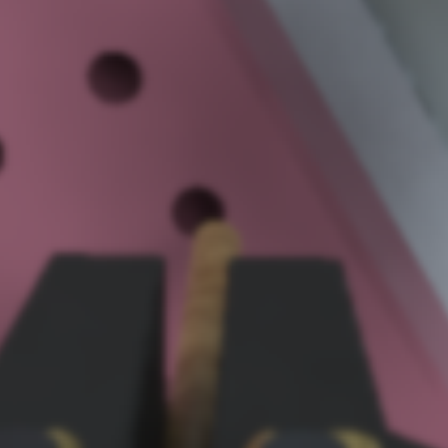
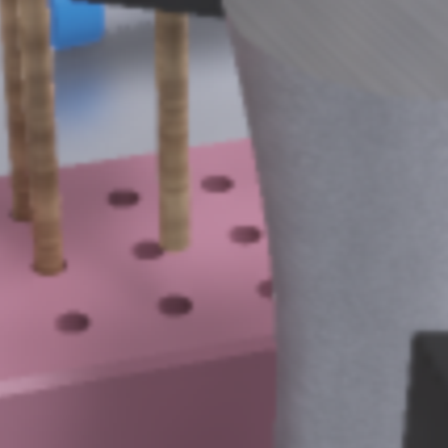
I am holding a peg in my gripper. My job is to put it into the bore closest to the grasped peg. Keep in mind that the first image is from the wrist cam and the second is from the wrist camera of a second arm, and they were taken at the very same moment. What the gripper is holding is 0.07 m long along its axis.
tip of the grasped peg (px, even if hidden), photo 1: (217, 242)
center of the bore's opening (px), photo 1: (198, 212)
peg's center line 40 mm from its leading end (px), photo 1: (198, 418)
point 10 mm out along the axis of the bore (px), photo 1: (193, 245)
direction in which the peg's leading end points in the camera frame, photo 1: [-0.08, -0.37, 0.93]
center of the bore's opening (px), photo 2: (174, 305)
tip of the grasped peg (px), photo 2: (174, 247)
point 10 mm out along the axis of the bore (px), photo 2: (173, 247)
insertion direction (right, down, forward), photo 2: [0.01, 0.78, 0.62]
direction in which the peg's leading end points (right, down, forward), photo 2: [0.01, 0.78, 0.62]
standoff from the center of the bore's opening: 12 mm
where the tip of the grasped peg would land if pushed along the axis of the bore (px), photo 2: (176, 315)
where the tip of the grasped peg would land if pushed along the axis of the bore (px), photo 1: (221, 204)
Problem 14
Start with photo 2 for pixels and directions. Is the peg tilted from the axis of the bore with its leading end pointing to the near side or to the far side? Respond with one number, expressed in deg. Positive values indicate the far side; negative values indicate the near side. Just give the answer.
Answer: 0
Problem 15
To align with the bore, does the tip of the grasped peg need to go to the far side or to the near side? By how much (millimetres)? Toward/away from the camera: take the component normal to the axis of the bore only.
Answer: far side, 2 mm
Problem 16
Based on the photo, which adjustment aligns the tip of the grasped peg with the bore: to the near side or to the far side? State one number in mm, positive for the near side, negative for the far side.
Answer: -2
